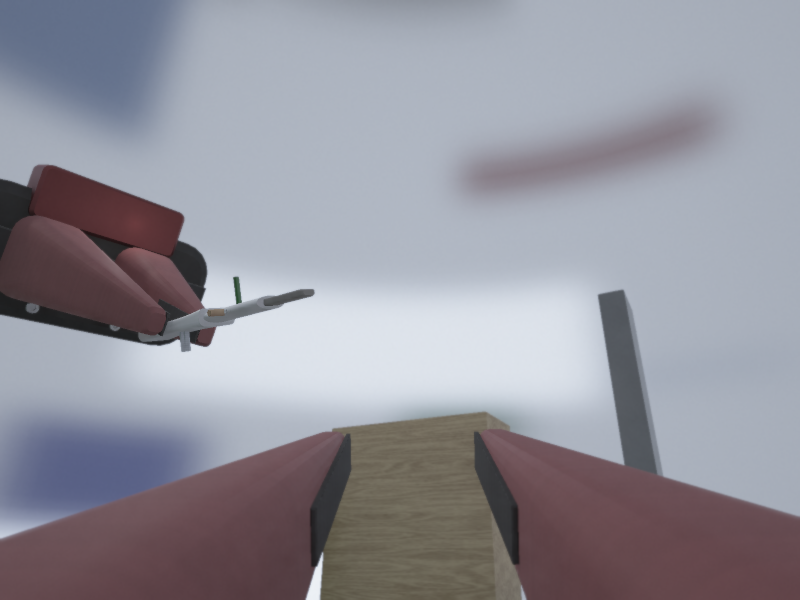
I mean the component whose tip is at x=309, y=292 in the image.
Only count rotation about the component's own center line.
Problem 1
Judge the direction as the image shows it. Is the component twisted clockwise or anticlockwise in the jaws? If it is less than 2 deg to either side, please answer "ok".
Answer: Anticlockwise

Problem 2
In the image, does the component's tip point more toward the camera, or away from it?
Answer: Toward

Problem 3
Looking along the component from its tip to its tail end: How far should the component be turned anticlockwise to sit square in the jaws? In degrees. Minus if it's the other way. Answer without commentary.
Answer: -17

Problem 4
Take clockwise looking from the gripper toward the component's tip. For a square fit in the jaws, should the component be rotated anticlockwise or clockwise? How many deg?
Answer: Anticlockwise, 17 deg
